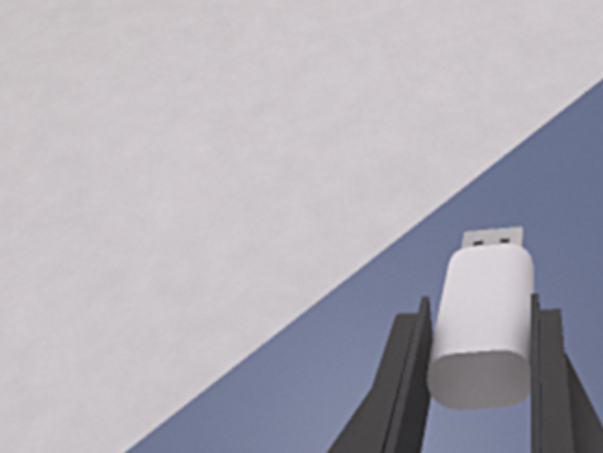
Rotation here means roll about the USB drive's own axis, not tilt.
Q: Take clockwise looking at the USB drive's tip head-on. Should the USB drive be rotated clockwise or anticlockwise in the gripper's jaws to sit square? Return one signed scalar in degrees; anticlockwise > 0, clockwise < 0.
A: 4
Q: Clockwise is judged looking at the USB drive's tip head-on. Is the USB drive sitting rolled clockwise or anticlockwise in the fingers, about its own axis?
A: Clockwise
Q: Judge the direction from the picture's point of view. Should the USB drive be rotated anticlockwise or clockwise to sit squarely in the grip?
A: Clockwise
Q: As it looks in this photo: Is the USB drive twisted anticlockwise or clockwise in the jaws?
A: Anticlockwise
